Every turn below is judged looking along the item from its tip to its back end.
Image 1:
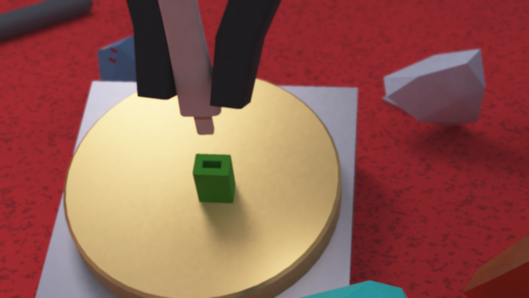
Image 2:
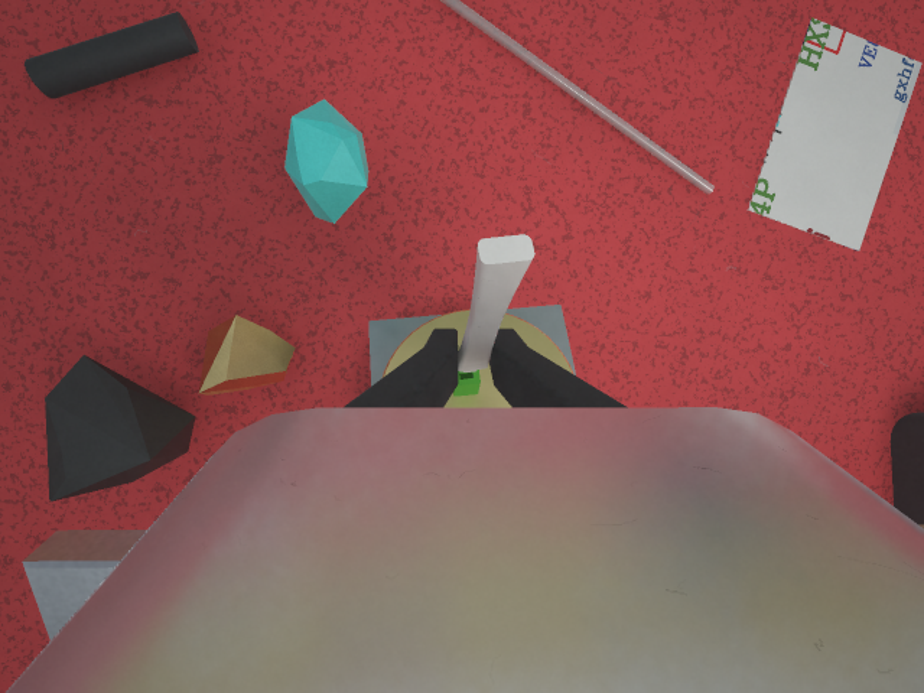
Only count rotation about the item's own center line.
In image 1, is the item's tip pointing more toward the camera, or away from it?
Away
